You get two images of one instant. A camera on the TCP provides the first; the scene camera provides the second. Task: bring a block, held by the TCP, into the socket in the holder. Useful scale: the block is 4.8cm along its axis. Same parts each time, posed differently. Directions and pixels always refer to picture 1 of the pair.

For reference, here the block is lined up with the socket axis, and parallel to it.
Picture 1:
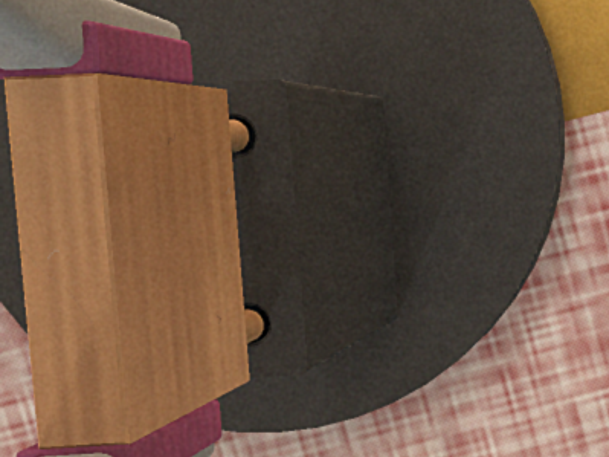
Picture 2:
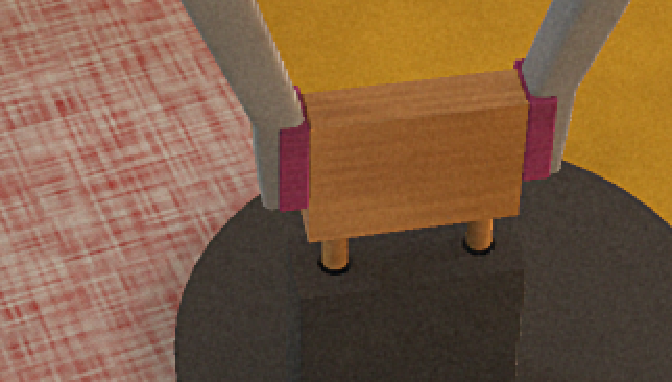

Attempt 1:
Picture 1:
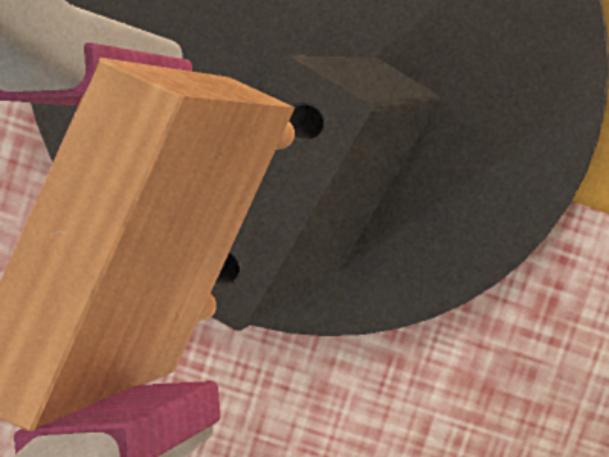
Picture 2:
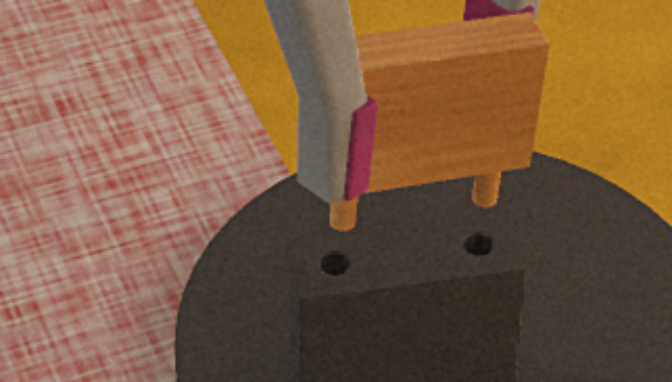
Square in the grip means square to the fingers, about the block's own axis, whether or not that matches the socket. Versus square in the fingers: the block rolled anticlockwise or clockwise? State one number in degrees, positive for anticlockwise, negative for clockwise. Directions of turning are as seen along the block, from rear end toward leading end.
-28
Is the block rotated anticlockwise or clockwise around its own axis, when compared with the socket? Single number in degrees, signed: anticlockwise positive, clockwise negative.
+7
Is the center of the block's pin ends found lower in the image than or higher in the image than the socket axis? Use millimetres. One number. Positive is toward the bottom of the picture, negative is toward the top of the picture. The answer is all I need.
+2.7
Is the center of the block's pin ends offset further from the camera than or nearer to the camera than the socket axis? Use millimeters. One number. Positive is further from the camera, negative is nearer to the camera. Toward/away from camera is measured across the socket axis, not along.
-2.4

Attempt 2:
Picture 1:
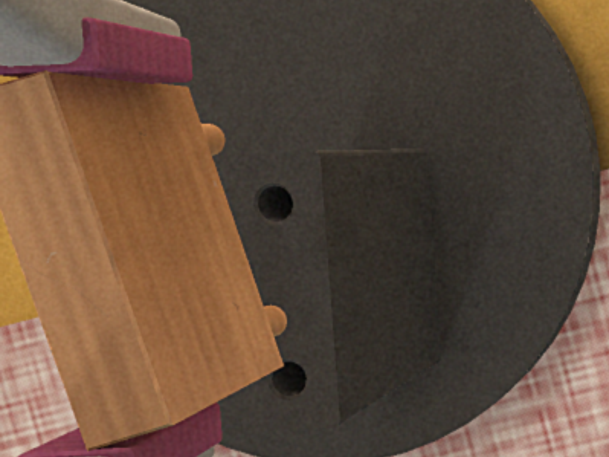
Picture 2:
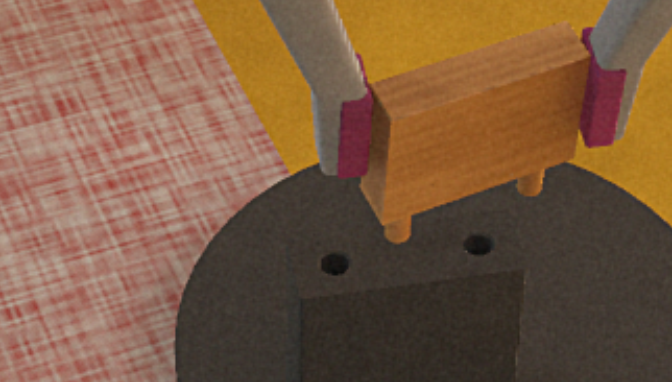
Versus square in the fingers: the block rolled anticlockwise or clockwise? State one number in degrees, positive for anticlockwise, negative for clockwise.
+14
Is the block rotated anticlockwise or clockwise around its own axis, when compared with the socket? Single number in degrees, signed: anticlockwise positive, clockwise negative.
+14
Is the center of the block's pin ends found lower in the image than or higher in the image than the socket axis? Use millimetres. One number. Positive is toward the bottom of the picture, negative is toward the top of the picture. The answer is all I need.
-12.4
